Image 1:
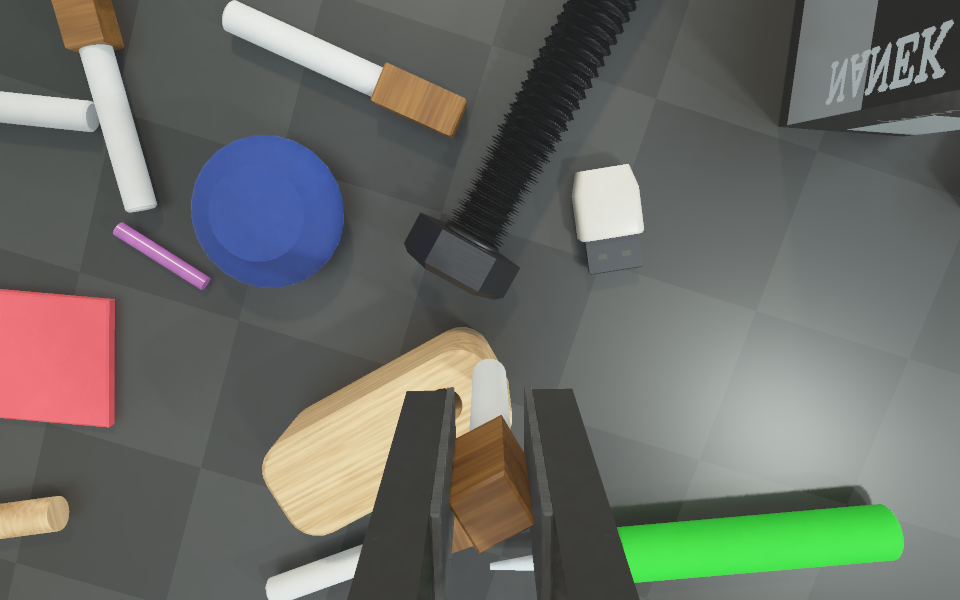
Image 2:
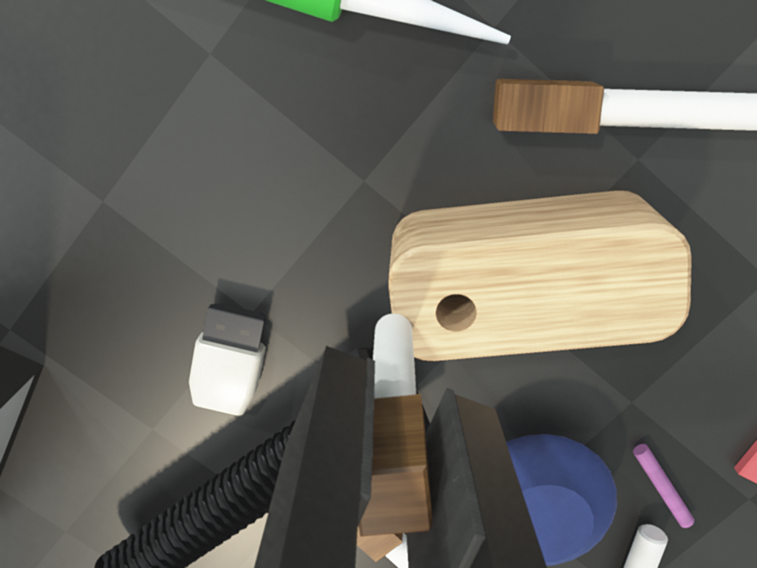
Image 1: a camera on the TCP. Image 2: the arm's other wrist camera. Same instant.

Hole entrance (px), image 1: [444, 405]
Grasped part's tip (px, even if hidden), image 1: [489, 373]
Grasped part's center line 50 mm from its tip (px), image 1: [490, 472]
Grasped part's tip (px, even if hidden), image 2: [393, 330]
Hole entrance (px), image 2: [456, 312]
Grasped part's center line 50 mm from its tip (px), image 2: [392, 452]
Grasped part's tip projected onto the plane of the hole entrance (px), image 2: [394, 327]
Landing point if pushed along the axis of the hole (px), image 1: [489, 372]
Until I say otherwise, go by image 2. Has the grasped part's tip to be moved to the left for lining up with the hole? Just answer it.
No
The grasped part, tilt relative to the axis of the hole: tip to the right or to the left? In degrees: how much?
Left, 1°
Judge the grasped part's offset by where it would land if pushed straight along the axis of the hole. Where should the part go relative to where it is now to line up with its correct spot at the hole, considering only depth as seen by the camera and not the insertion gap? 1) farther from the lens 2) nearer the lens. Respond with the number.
2
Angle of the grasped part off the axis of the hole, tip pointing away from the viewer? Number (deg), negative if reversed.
3
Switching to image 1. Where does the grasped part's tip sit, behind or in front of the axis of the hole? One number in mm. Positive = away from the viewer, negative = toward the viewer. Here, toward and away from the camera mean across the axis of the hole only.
-9
